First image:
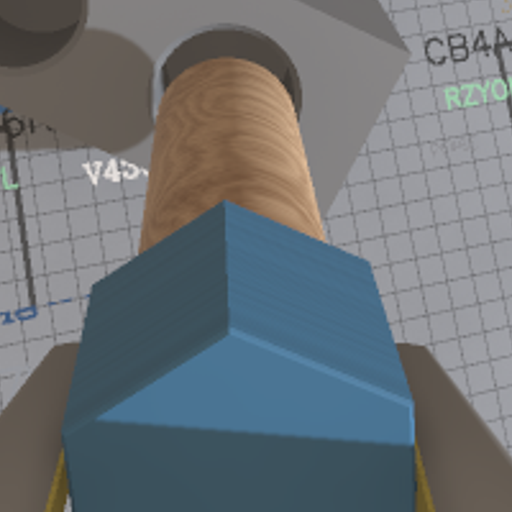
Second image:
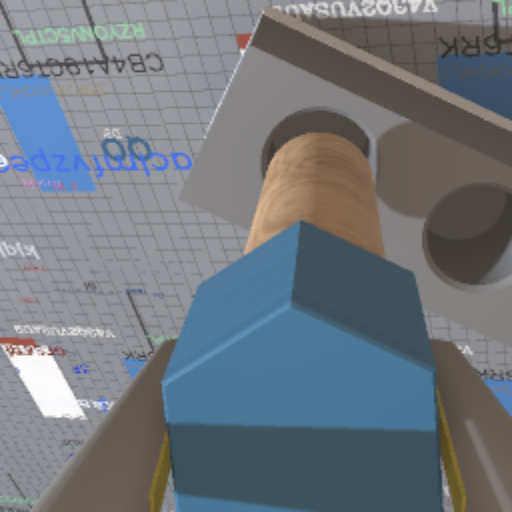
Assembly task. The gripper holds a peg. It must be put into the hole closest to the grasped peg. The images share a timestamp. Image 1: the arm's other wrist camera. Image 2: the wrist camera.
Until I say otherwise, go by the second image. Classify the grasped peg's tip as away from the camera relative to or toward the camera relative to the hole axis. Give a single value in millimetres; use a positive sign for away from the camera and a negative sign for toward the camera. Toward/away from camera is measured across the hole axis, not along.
0

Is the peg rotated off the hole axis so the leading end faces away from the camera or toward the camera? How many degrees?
Away, 2°

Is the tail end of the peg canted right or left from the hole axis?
Left
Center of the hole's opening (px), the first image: x=224, y=98
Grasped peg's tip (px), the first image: x=226, y=124
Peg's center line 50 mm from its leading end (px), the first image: x=231, y=237
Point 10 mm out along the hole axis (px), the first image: x=223, y=113
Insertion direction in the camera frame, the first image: [0.00, -0.20, 0.98]
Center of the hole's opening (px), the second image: x=320, y=165
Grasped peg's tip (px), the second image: x=319, y=185
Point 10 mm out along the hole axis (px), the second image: x=321, y=177
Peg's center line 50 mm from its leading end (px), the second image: x=314, y=263
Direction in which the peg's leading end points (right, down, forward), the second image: [0.04, -0.17, 0.98]
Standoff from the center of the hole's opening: 17 mm
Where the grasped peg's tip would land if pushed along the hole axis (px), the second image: x=318, y=164
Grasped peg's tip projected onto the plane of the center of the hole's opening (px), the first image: x=227, y=99

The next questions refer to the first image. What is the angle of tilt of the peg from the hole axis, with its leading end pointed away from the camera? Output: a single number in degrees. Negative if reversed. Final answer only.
-2

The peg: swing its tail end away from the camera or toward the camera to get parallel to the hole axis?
Toward

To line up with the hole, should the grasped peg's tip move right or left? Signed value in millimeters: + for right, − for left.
-1
